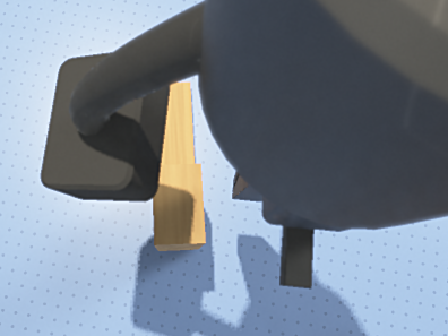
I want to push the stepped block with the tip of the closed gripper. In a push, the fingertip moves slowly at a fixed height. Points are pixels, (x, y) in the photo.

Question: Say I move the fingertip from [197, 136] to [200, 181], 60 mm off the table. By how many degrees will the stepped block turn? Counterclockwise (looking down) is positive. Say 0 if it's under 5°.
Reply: -10
